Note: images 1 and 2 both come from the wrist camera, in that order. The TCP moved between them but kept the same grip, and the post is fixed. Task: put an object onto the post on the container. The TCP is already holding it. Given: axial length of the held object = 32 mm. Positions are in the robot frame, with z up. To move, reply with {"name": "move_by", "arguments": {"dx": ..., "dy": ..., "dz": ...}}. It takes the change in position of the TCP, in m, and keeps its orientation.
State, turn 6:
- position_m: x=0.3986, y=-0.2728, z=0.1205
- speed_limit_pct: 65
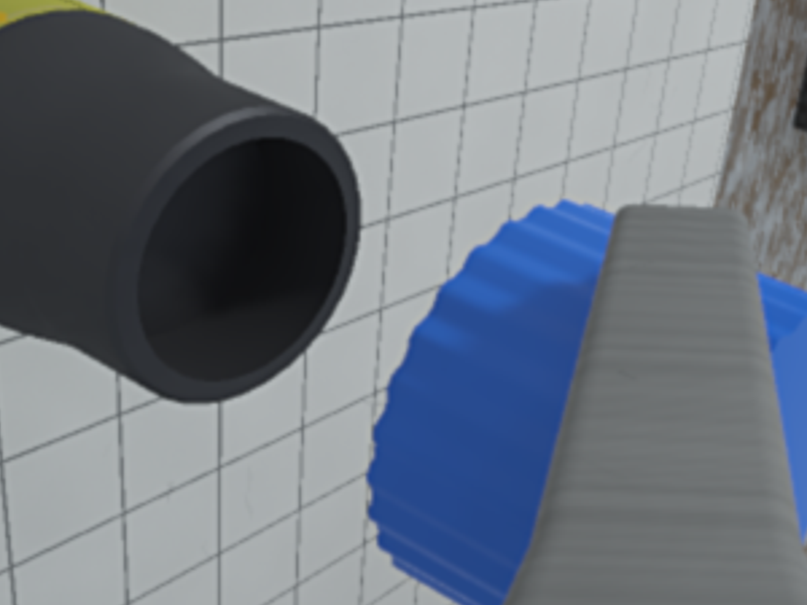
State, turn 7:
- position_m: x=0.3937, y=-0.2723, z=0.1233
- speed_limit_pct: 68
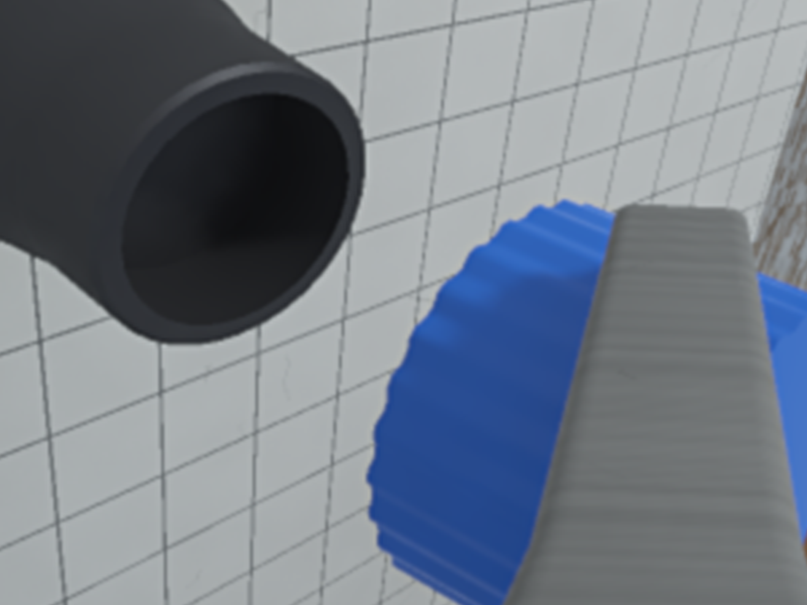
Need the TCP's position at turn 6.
x=0.3986, y=-0.2728, z=0.1205
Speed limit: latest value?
68%
